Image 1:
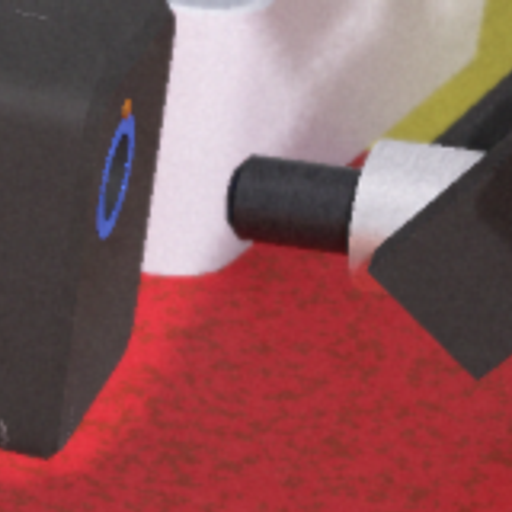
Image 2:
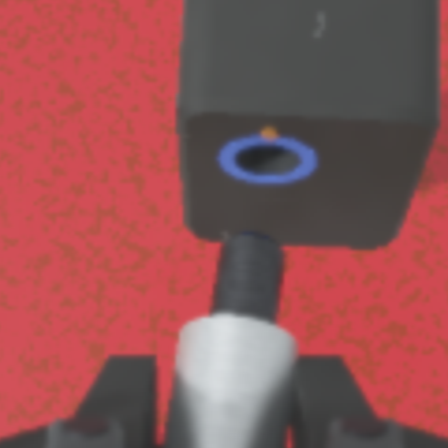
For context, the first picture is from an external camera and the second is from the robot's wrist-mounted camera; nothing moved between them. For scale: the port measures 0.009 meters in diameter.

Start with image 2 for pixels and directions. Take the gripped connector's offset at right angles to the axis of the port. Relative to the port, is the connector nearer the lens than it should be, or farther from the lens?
Nearer
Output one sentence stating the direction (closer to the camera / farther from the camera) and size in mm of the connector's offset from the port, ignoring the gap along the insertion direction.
The connector is 1.2 mm closer to the camera.
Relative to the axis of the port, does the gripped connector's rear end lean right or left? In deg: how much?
Left, 5°
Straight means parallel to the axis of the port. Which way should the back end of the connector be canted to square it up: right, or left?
It should be canted right.
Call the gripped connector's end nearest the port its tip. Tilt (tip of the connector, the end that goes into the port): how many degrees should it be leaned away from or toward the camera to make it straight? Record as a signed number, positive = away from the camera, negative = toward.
-6°
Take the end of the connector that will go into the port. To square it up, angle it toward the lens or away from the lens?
Toward the lens
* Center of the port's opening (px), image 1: [115, 176]
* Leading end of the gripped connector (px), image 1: [234, 195]
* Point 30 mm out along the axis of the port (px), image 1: [408, 238]
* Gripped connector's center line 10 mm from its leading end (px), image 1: [332, 209]
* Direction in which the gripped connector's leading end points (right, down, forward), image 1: [-0.91, -0.19, 0.37]
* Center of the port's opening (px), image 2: [267, 160]
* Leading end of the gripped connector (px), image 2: [254, 244]
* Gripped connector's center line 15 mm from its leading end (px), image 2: [238, 351]
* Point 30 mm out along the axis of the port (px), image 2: [257, 379]
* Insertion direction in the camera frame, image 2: [0.05, -0.96, 0.26]
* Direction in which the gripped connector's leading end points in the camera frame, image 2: [0.14, -0.92, 0.36]
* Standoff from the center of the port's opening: 12.4 mm
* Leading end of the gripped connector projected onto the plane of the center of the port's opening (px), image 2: [258, 155]
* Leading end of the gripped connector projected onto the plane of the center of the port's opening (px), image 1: [114, 170]
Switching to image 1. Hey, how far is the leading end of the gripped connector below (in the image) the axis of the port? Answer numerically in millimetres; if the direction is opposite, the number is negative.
-0.6
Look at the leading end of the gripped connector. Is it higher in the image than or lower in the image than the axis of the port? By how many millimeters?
Higher, 0.6 mm
